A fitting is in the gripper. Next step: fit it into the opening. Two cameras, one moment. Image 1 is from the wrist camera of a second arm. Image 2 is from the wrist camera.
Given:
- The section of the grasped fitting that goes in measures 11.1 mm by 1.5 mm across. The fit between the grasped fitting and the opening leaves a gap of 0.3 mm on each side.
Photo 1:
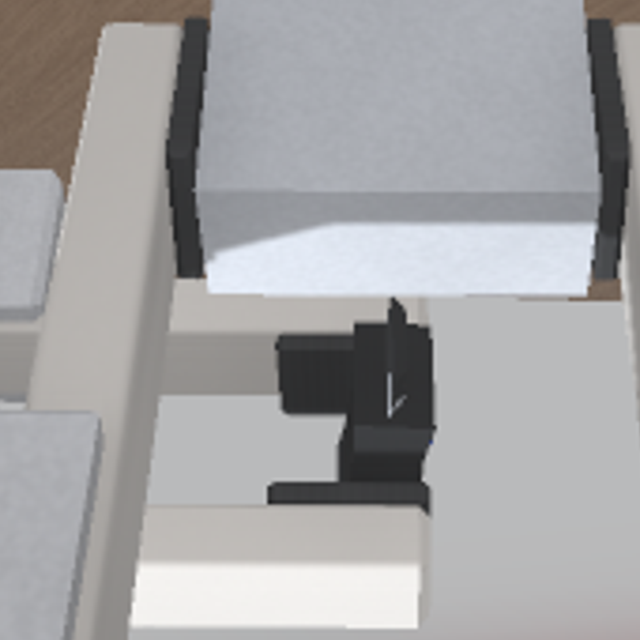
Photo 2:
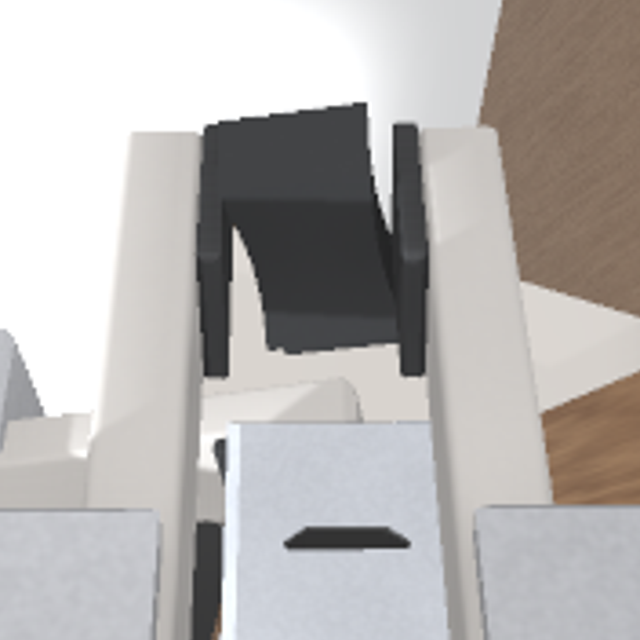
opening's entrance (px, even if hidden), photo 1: [396, 177]
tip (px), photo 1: [399, 339]
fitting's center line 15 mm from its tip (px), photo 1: [383, 436]
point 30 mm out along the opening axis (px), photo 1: [396, 355]
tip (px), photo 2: [346, 342]
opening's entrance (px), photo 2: [347, 537]
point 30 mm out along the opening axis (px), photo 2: [346, 320]
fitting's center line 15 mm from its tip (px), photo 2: [316, 233]
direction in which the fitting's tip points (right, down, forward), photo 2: [0.20, 0.75, 0.63]
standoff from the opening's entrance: 26.9 mm
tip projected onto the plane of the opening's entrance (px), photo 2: [346, 535]
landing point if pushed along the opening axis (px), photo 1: [400, 178]
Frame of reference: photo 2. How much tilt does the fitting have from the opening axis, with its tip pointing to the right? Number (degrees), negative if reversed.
9
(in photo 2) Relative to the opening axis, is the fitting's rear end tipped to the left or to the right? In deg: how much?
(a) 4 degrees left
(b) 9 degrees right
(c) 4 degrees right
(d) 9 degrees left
d
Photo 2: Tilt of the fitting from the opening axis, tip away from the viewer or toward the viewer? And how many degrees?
6 degrees away
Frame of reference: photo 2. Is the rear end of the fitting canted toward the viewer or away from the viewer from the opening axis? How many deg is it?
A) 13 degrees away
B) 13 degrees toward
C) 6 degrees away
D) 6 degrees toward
D
